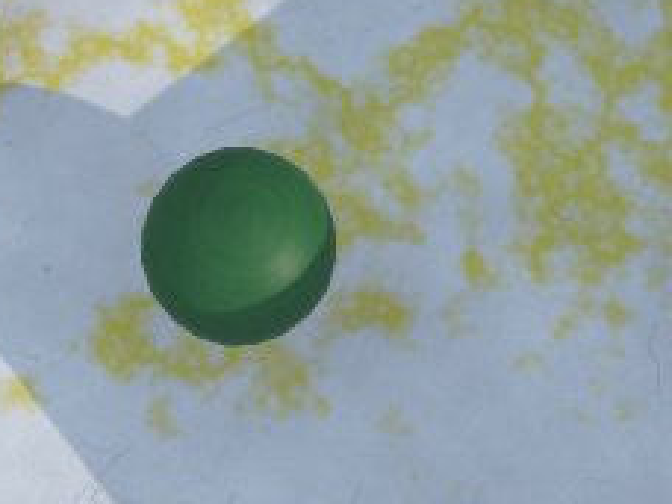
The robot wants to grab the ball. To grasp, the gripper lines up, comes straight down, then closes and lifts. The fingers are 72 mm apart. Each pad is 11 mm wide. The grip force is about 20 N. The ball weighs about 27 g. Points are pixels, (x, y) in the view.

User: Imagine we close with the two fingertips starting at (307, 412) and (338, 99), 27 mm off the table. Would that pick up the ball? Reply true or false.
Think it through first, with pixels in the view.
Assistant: Way in: clear.
The fingers overlap it by 13 mm from their tips.
They meet a corner or a slope.
That's too steep for friction to hold.
Answer: false
